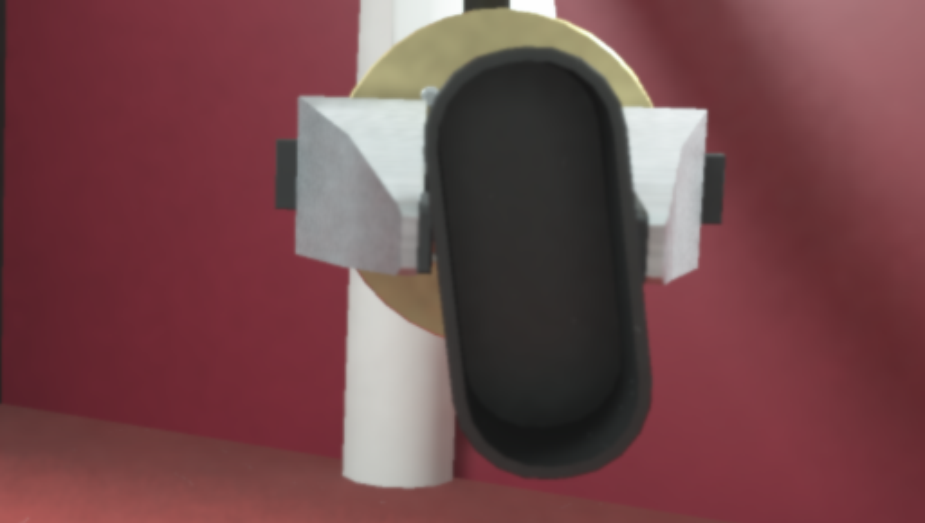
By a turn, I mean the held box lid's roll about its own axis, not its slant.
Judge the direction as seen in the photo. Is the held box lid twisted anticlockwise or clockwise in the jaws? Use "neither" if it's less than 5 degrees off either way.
Anticlockwise
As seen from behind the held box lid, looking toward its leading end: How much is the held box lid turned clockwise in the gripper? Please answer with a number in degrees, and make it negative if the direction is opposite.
9
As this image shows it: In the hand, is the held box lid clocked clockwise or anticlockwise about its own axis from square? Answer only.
Anticlockwise
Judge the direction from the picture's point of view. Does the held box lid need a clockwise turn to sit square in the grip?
Yes
